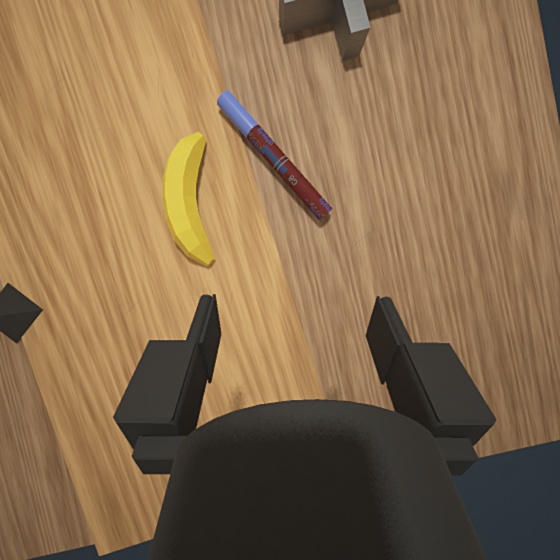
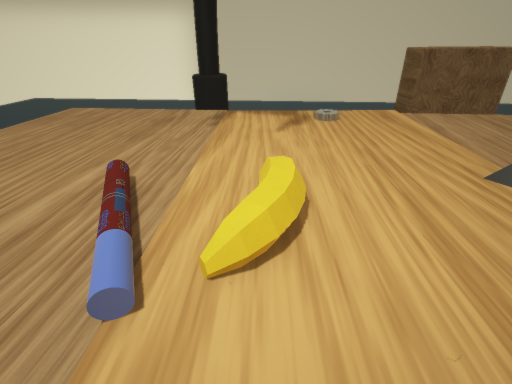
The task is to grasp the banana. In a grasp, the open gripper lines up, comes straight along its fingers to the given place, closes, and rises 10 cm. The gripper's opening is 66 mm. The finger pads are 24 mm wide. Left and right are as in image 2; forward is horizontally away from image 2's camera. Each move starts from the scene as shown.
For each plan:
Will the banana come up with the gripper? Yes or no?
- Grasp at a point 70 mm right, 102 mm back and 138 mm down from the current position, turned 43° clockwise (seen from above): No
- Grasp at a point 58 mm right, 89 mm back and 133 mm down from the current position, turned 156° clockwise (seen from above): Yes
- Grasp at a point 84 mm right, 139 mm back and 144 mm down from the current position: No
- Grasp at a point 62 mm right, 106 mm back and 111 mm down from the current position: No
